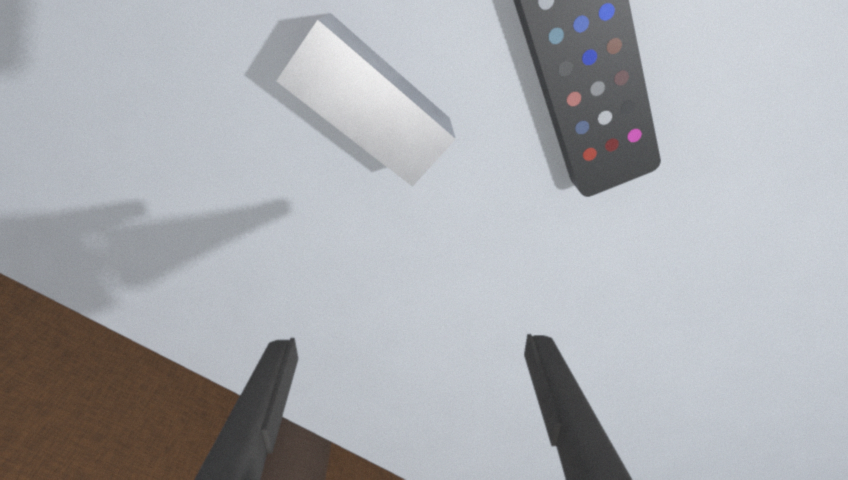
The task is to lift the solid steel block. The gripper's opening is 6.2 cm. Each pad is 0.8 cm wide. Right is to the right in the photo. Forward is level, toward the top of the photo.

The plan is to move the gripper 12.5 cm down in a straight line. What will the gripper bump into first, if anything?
Nothing
